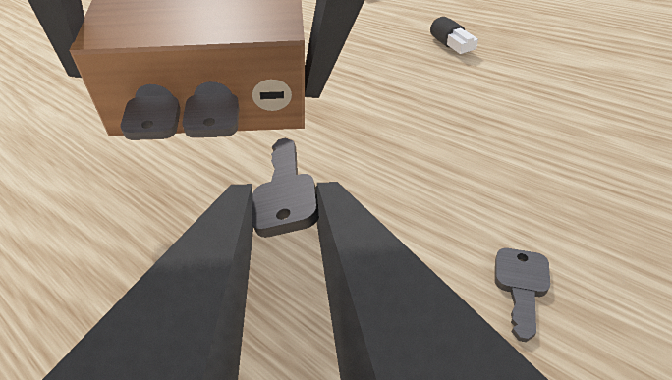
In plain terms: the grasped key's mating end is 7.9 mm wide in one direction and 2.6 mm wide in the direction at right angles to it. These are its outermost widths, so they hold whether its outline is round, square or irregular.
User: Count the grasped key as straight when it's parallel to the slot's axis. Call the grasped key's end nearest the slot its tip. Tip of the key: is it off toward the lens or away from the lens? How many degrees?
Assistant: Away from the lens, 8°
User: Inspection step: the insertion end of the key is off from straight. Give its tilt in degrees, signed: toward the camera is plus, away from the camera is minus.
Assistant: -8°
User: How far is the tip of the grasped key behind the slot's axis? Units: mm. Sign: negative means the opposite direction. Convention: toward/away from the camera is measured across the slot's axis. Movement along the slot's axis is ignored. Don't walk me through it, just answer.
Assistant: 0
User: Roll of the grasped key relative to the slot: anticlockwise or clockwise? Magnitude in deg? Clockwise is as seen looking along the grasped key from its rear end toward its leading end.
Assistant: anticlockwise, 15 degrees
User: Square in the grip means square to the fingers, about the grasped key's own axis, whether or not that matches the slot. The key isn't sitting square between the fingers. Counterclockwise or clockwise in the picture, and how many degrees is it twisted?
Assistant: Counterclockwise, 17°
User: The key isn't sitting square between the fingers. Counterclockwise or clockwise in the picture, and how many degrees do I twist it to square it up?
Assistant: Clockwise, 17°
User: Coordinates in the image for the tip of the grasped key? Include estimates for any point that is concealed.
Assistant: (282, 141)
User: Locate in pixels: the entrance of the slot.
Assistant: (271, 95)
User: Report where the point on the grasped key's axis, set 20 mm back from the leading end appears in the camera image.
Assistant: (284, 182)
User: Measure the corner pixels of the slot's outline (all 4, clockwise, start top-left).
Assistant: (259, 92), (283, 91), (284, 98), (260, 99)
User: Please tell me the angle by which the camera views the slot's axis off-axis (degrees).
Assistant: 39 degrees
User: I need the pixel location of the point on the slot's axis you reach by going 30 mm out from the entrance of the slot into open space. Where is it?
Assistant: (272, 156)
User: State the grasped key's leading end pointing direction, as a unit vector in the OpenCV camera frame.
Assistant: [-0.02, -0.70, 0.72]
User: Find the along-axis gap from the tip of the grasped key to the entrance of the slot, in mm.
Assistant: 24 mm
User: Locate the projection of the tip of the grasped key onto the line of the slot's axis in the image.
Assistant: (272, 142)
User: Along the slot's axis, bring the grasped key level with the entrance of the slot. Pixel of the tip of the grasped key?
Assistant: (281, 94)
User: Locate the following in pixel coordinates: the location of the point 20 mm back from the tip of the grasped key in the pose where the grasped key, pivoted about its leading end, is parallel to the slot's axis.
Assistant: (284, 189)
